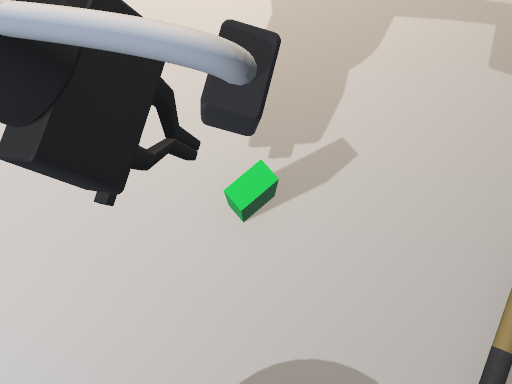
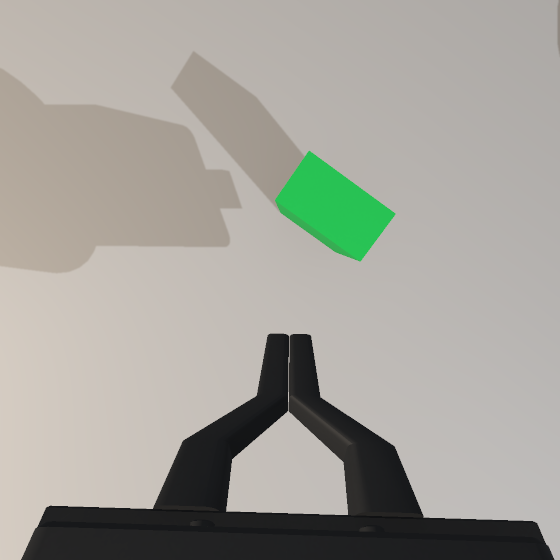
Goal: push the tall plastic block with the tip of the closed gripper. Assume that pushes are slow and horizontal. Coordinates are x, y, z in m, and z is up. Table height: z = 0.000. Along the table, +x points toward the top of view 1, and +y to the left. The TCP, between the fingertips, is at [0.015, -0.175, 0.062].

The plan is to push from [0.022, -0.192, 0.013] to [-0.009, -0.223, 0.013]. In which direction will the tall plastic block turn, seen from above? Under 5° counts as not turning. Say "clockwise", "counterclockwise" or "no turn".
clockwise
